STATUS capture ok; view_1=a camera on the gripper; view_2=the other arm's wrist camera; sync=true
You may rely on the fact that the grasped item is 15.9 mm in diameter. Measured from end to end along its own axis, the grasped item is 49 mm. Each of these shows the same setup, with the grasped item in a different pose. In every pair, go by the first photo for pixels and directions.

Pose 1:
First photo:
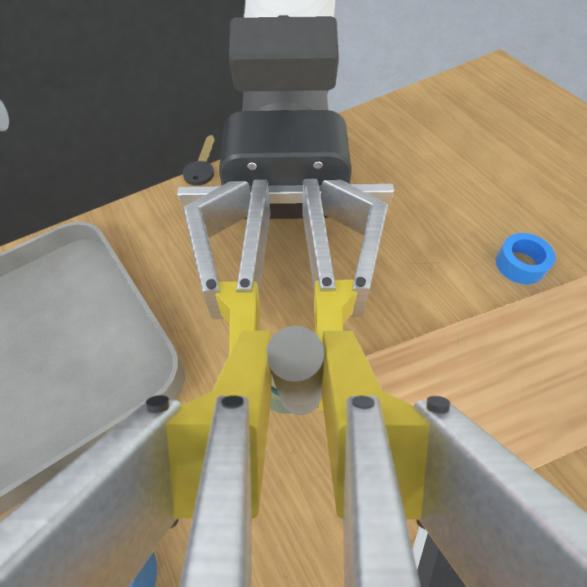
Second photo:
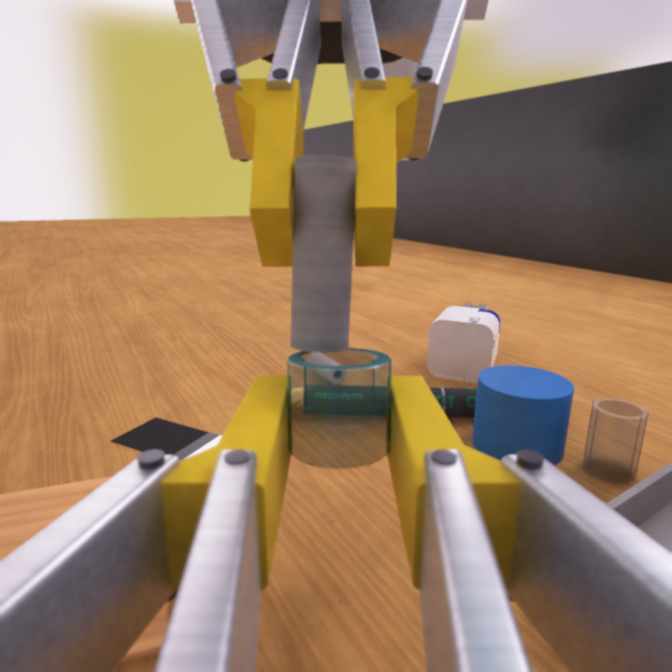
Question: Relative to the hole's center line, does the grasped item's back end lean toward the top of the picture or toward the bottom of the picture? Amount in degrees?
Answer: 0°

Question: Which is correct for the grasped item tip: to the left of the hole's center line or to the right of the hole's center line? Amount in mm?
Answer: right, 5.4 mm

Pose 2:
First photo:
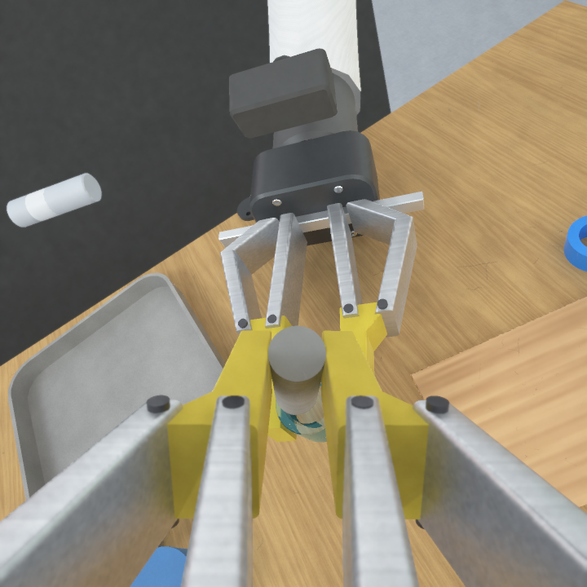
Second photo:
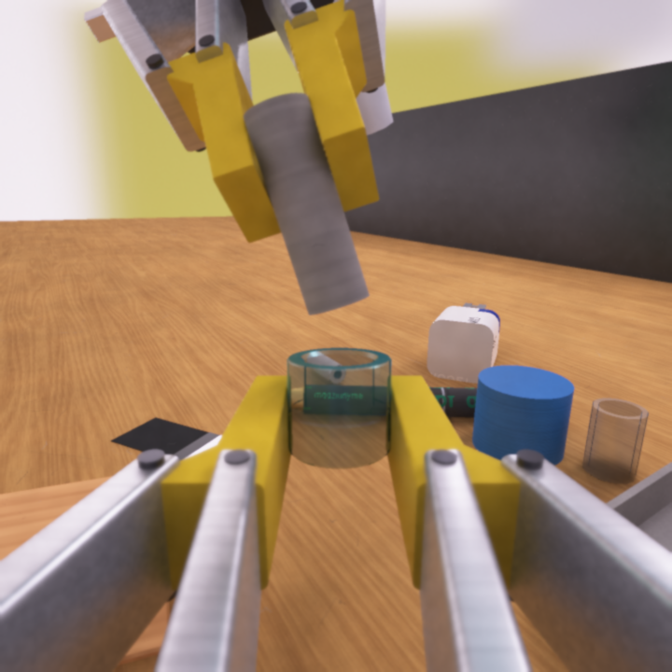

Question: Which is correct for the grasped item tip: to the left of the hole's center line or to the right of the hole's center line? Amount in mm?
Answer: 0.0 mm

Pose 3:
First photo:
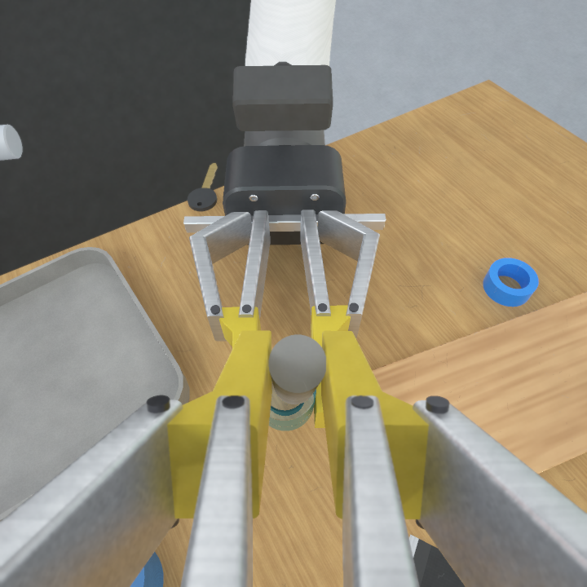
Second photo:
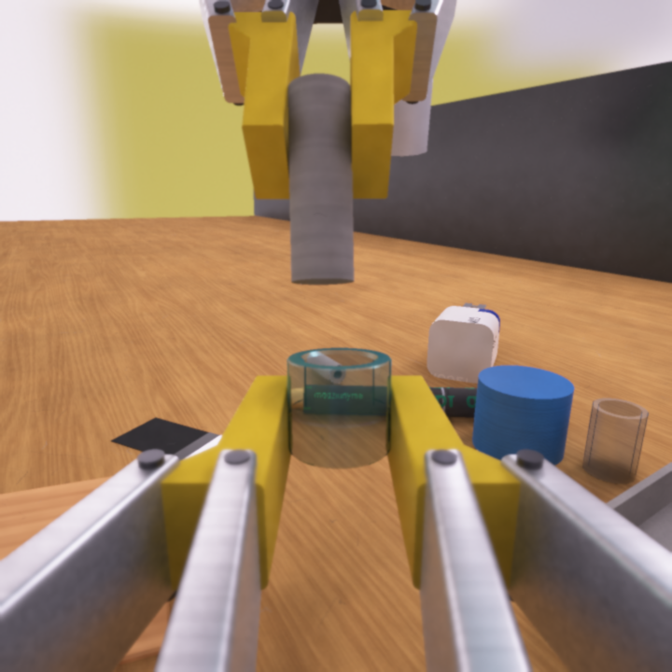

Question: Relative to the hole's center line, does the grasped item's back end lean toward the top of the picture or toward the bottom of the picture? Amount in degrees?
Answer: down, 9°

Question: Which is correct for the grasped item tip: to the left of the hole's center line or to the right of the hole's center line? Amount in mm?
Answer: right, 4.1 mm
